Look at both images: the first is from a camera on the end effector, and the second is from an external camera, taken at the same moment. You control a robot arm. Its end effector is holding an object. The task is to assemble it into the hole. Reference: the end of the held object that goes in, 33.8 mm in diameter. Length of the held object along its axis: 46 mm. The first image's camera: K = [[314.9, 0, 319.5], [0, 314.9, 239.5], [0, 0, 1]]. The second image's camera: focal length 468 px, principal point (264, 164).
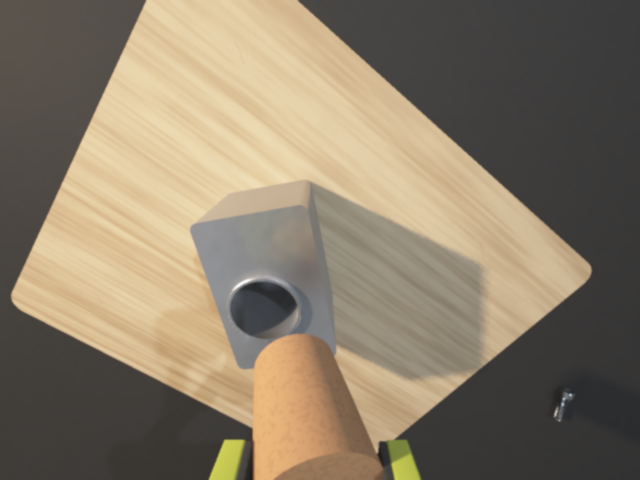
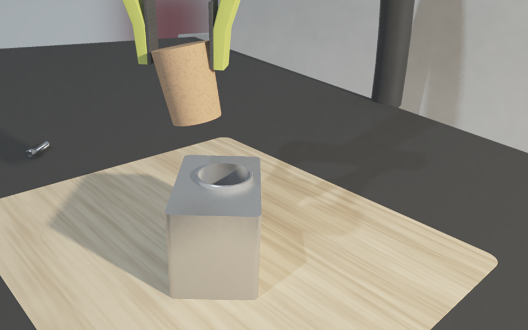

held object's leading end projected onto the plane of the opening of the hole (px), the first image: (300, 311)
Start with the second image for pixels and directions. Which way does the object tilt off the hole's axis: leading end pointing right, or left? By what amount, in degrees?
right, 11.8 degrees
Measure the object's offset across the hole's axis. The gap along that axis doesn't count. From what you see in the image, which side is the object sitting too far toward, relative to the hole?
The left
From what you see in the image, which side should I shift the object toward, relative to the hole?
The right
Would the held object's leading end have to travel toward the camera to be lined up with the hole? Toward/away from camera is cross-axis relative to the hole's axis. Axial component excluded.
yes
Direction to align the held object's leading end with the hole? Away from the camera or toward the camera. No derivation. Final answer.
toward
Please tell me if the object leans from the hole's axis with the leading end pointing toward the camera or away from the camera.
toward
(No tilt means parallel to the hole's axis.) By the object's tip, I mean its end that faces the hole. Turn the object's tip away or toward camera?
away
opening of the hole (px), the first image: (264, 311)
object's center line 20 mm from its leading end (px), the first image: (303, 410)
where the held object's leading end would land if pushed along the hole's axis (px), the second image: (198, 171)
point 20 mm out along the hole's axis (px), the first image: (256, 337)
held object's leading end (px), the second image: (197, 118)
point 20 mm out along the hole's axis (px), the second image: (224, 145)
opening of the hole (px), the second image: (224, 173)
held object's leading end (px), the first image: (294, 365)
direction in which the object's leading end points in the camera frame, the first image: [-0.23, -0.41, 0.88]
